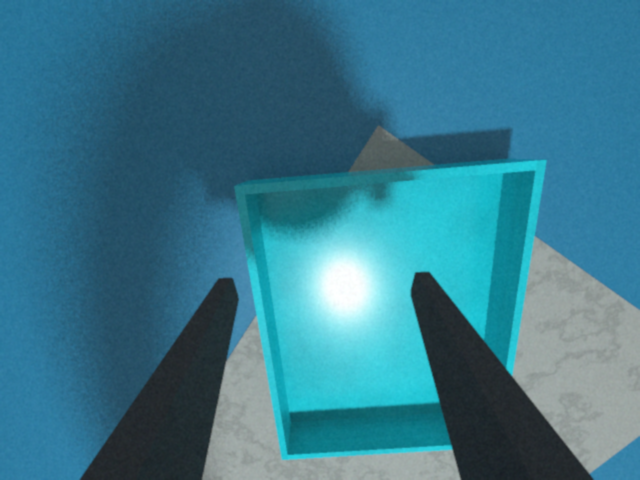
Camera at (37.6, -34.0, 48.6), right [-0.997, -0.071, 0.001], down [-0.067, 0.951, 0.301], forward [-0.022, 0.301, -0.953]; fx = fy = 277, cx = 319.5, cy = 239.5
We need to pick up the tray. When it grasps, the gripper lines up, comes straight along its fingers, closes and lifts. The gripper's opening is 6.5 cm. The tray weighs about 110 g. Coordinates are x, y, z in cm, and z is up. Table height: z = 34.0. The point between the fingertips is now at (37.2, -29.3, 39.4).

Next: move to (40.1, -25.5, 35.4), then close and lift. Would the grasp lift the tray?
Yes
